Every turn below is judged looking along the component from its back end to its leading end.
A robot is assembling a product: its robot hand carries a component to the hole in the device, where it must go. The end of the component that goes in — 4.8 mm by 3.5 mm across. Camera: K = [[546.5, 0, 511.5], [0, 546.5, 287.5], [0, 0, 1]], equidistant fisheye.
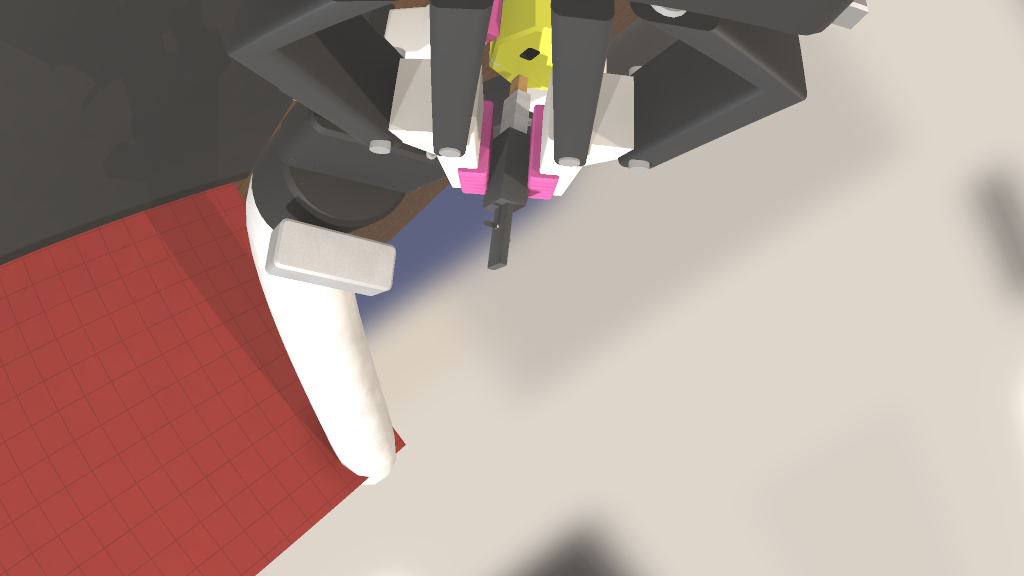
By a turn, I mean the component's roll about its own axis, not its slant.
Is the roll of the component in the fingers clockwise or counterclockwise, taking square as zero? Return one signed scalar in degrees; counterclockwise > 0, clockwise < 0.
-28.7
